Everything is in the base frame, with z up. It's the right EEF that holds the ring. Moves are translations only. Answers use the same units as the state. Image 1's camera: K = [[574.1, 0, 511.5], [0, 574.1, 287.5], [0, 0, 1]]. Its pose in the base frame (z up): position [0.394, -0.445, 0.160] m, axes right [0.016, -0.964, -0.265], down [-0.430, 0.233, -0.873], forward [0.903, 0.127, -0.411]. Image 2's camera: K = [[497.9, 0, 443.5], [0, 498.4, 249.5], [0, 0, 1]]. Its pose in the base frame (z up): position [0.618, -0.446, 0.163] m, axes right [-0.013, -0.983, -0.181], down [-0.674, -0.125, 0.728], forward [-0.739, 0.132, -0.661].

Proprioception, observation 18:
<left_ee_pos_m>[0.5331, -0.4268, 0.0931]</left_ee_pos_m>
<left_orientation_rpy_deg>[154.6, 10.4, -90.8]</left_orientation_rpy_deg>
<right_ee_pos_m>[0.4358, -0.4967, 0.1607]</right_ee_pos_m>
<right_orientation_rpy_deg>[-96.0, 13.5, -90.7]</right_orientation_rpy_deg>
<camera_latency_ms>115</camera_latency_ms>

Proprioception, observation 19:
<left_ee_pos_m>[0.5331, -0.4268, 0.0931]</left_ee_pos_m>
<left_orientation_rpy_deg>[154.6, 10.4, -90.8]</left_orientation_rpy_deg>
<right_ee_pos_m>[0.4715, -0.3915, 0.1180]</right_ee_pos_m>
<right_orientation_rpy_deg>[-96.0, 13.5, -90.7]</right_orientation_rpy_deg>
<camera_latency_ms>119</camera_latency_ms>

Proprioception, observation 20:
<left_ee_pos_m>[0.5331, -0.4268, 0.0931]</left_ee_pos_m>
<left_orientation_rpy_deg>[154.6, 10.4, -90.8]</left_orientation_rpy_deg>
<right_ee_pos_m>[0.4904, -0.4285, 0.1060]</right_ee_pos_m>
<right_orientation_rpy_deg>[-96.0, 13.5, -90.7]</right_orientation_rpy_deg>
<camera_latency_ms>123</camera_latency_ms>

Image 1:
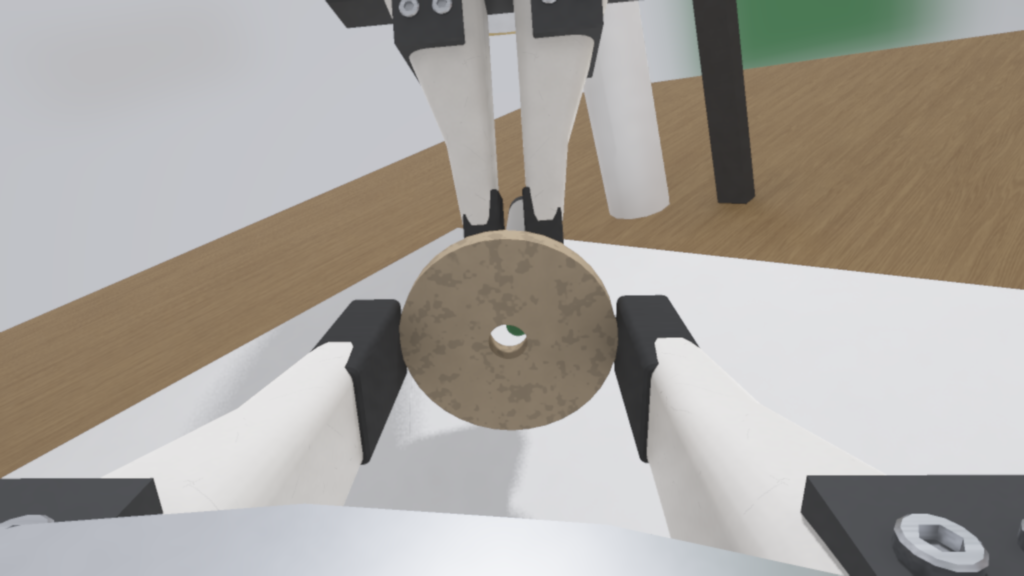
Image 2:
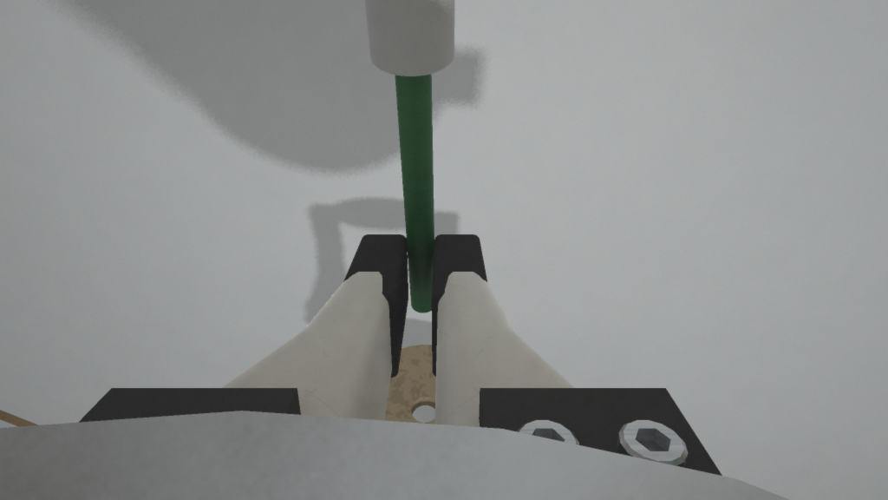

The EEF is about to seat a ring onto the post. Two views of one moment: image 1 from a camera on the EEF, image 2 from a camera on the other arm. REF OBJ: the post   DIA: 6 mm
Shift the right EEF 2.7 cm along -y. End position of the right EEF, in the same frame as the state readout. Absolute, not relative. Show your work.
Now at [0.4904, -0.4285, 0.1060]
Move by [0.0000, -0.0270, 0.0000]
x: 0.4904 + 0.0000 = 0.4904
y: -0.4285 - 0.0270 = -0.4555
z: 0.1060 + 0.0000 = 0.1060
So: [0.4904, -0.4555, 0.1060]
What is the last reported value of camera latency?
123 ms
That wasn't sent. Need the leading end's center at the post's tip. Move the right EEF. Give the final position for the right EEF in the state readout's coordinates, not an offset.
[0.5170, -0.4262, 0.0917]
